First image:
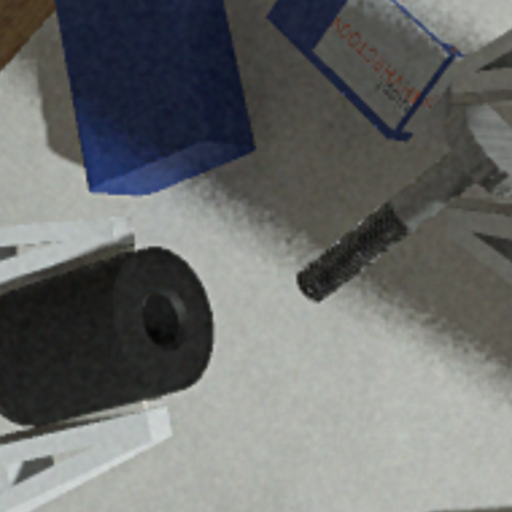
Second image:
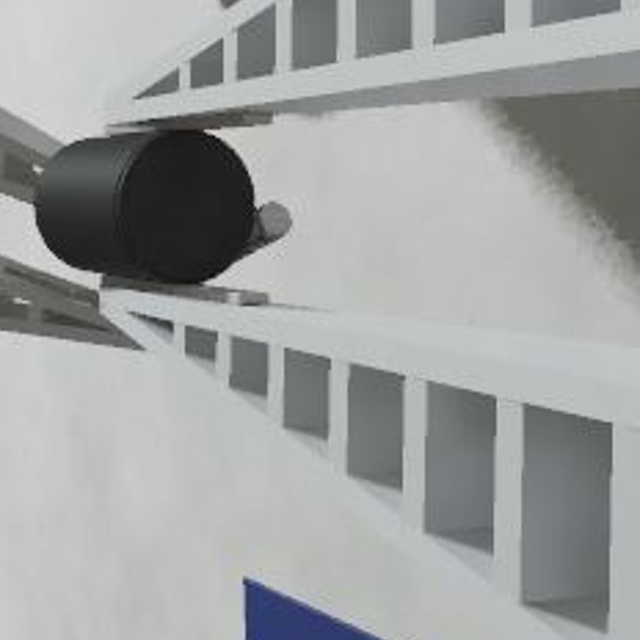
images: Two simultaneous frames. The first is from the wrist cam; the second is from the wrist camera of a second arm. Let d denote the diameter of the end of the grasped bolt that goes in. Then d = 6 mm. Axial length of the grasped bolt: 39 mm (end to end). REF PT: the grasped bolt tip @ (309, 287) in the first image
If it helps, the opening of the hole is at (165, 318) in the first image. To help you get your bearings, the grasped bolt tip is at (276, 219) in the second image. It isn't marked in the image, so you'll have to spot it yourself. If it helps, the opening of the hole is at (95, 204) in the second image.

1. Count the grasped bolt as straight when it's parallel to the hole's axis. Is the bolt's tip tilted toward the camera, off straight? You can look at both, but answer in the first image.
Yes.

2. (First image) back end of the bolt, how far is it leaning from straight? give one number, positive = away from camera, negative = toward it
+2°
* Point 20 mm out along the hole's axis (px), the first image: (282, 284)

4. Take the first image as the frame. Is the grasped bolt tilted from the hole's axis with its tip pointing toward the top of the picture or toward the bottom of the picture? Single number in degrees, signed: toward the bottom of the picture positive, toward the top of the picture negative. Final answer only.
19
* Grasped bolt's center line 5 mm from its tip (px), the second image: (259, 228)

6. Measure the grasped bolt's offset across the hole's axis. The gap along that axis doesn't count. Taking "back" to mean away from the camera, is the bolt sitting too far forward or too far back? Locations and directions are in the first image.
too far back
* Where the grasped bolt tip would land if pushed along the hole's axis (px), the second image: (282, 219)
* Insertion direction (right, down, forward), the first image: [-0.81, 0.29, 0.51]
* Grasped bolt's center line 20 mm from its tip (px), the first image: (401, 215)
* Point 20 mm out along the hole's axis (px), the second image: (41, 203)
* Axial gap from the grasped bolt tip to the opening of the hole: 1.6 mm
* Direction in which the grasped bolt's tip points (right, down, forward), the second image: [0.35, -0.32, -0.88]
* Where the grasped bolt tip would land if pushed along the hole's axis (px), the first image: (300, 290)

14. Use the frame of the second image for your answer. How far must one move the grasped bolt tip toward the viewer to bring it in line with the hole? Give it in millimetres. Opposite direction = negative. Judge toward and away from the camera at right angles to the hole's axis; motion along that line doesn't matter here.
31.8
